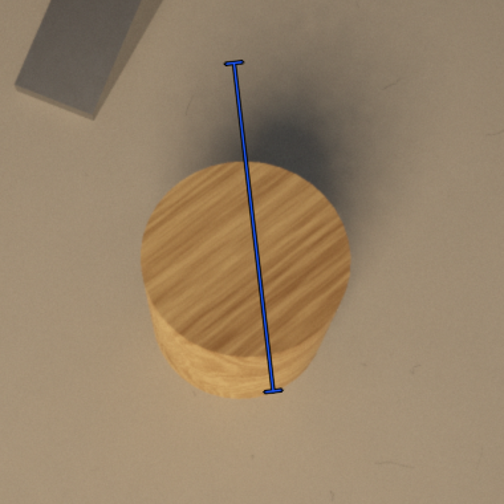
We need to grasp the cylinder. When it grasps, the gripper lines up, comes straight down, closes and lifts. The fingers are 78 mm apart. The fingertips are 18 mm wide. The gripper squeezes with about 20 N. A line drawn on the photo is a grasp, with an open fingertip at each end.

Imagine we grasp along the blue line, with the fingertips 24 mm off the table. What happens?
It's held firmly, and lifts cleanly.
